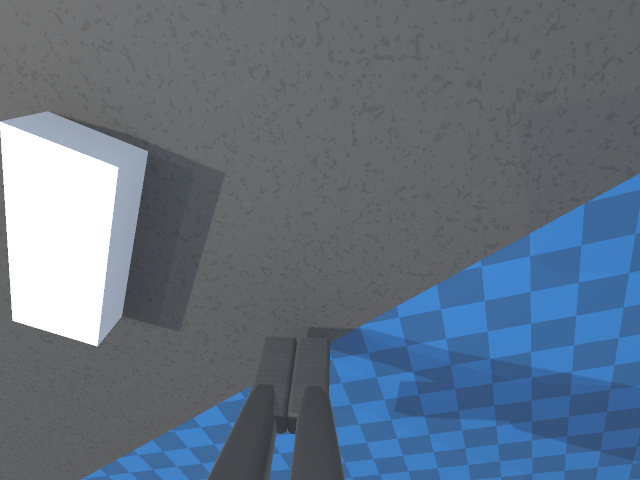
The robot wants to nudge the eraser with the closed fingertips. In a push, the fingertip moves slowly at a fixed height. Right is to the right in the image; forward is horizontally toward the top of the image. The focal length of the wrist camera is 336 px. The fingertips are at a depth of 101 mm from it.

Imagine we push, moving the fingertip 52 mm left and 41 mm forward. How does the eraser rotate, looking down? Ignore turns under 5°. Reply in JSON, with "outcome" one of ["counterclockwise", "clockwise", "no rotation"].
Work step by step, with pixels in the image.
The push goes from (297, 345) to (82, 220).
In the image, it goes mostly left.
The center of mass is at (75, 242). Projected to the push's height, it's at (71, 245).
The push's line passes above the center of mass.
Pushing left, above the center of mass, turns it counterclockwise.
Answer: {"outcome": "counterclockwise"}
